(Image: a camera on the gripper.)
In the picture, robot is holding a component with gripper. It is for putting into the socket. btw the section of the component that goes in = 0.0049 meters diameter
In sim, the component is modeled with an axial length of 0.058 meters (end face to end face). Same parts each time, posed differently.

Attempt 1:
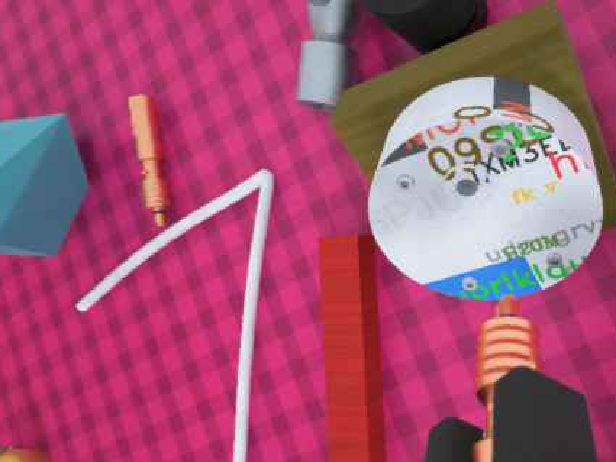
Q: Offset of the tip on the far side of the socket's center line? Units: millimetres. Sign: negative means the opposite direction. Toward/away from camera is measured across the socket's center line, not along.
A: -5.6
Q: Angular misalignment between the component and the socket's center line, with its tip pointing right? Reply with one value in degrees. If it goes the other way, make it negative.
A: 0.3
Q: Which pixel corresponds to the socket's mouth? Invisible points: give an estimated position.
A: [467, 188]
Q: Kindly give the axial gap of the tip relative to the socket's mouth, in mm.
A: 42.4 mm

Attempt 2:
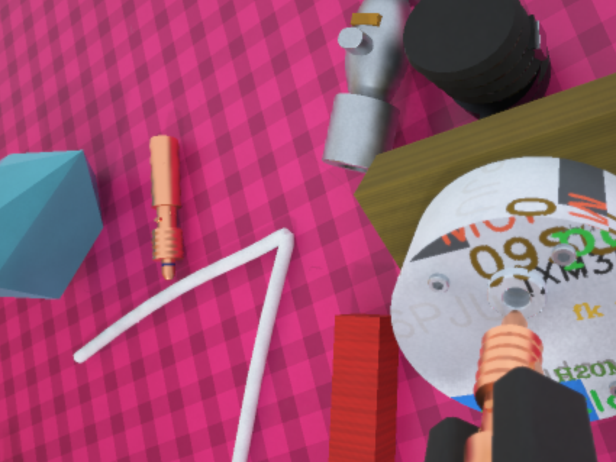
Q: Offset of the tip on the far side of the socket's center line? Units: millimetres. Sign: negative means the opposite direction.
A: 0.1
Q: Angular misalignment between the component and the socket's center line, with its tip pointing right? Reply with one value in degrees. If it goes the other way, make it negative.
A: -0.1
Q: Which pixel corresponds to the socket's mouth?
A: [516, 298]
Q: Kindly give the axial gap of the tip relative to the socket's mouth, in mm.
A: 4.4 mm

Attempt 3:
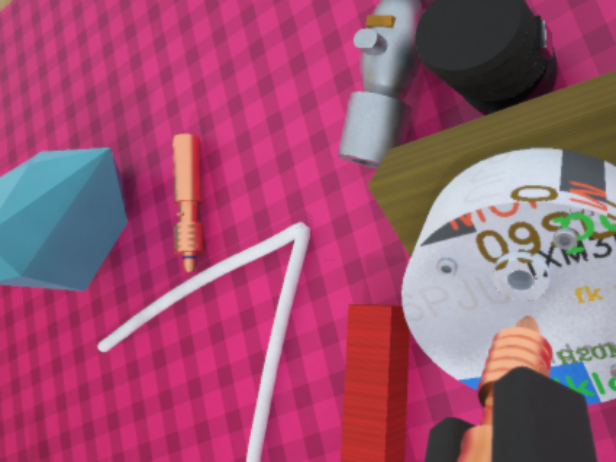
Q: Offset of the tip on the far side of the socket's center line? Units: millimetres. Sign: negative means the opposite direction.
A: -0.2
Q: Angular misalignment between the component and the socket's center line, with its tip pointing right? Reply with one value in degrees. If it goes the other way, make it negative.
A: 5.1
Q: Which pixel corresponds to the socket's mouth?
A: [520, 281]
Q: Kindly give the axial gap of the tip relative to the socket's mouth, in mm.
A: 11.4 mm

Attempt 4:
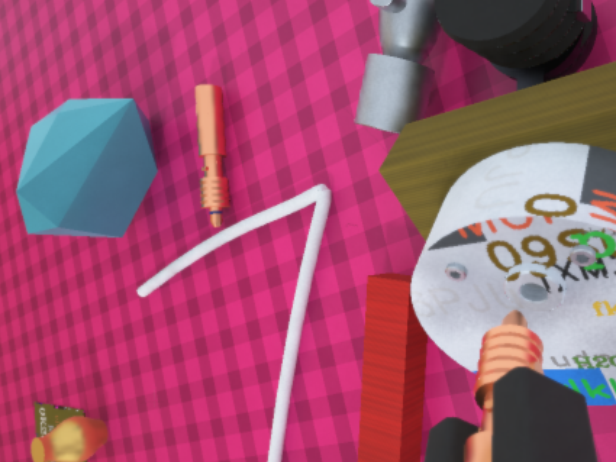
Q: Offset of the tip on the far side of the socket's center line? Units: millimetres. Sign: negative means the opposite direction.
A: 2.1
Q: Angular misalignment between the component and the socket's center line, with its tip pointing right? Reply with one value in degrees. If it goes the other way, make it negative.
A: -5.2
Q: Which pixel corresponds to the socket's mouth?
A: [533, 293]
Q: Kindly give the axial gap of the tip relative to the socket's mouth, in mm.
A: 4.6 mm

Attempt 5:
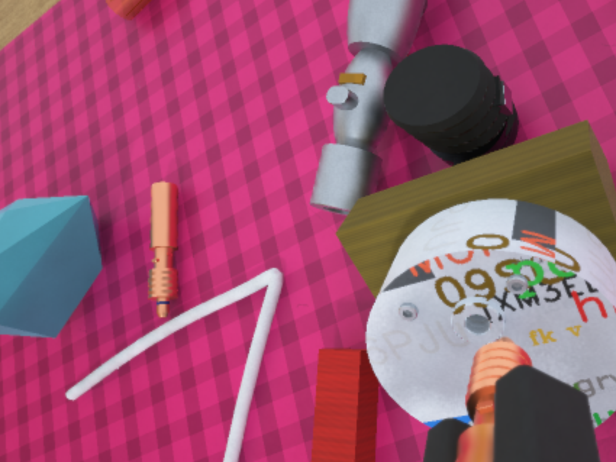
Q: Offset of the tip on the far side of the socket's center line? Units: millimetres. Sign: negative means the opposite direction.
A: -5.4
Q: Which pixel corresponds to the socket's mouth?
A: [477, 324]
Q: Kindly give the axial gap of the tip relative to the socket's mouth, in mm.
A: 9.6 mm

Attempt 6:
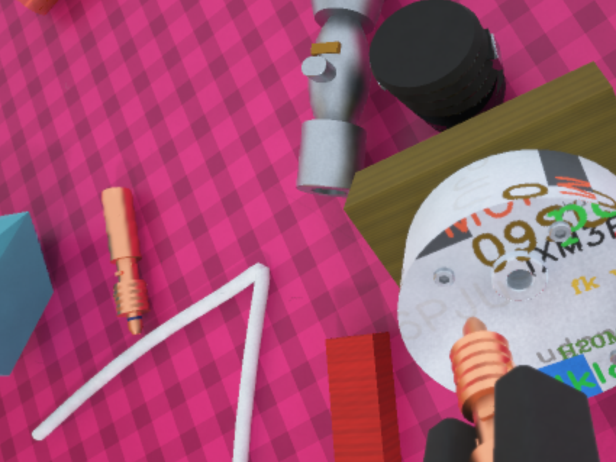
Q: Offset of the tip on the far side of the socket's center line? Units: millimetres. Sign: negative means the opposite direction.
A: 0.0
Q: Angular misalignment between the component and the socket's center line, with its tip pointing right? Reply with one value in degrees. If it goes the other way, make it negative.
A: -8.0
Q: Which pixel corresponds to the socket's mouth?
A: [519, 280]
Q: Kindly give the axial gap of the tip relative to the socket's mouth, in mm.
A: 11.5 mm

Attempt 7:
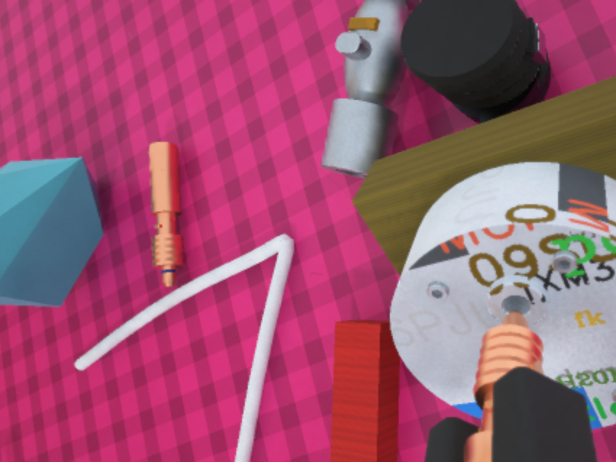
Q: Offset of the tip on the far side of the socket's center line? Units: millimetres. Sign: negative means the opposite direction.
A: 0.0
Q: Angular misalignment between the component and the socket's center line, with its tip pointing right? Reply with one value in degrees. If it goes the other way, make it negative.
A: 0.0
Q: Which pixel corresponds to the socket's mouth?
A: [516, 306]
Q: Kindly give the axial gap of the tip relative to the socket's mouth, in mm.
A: 2.3 mm

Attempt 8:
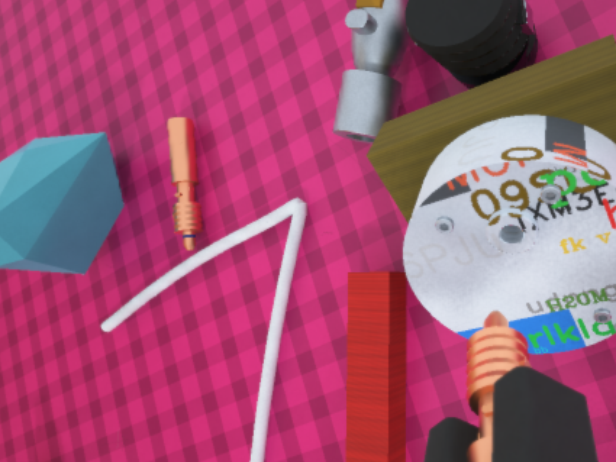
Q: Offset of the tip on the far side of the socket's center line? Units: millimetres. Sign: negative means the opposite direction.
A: -0.9
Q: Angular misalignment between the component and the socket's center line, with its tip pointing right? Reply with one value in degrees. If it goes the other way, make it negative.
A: -7.0
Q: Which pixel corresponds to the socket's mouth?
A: [511, 235]
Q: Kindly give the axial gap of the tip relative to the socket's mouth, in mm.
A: 27.1 mm
